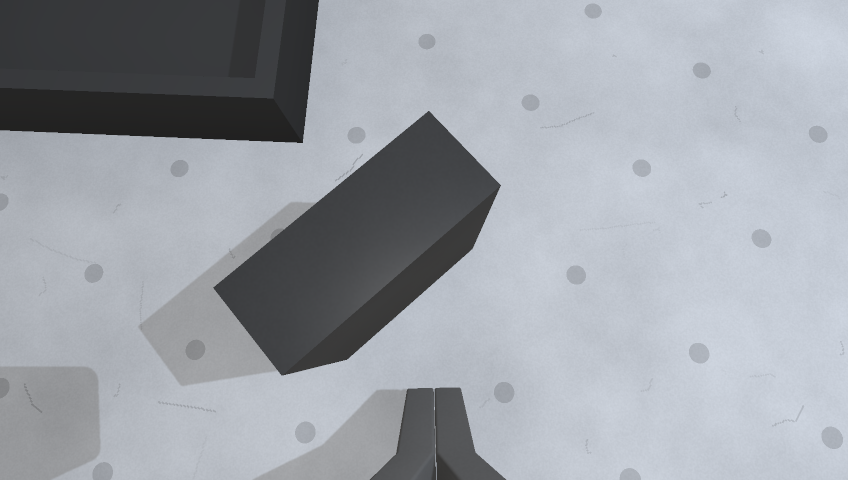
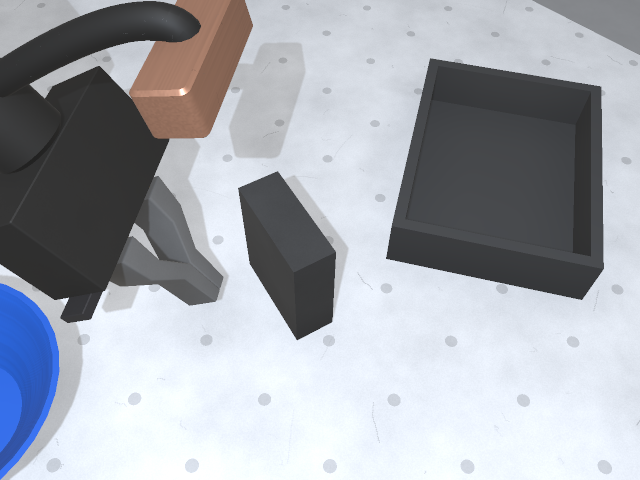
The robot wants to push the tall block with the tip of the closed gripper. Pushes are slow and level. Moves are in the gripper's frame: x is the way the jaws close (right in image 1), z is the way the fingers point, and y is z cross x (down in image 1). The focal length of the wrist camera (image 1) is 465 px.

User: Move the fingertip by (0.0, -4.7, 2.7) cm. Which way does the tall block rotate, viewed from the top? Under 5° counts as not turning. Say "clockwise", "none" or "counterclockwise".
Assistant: counterclockwise
